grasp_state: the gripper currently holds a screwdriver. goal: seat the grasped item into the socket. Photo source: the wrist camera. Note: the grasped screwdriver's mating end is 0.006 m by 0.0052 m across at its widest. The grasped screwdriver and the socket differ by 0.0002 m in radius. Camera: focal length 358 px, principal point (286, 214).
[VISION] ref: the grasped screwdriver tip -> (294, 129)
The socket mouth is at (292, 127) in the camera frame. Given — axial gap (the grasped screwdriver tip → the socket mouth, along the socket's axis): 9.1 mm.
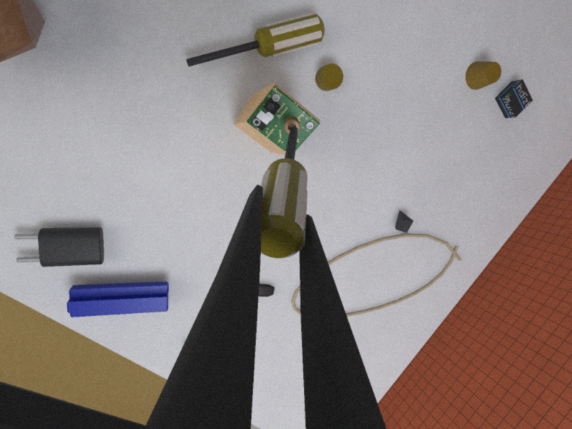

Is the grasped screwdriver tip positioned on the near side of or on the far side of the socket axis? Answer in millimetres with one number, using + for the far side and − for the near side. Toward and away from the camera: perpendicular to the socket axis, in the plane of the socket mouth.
-1.4
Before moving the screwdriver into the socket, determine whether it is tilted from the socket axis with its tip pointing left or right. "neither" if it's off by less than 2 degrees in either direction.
Right
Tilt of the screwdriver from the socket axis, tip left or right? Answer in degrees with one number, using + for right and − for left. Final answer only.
+6
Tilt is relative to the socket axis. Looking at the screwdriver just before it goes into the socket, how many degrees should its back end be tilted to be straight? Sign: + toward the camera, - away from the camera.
+3°
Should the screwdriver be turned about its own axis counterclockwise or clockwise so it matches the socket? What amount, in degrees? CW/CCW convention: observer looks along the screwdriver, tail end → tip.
Hard to tell from this view: probably between 23 degrees clockwise and 6 degrees counterclockwise. I'd look again from closer, or from another side.
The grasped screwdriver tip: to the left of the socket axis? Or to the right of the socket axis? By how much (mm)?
1.3 mm right
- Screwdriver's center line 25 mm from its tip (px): (291, 145)
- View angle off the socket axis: 20 degrees
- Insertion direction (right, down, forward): [-0.01, -0.55, 0.84]
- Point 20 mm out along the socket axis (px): (292, 137)
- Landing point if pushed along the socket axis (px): (293, 125)
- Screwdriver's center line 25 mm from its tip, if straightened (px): (295, 143)
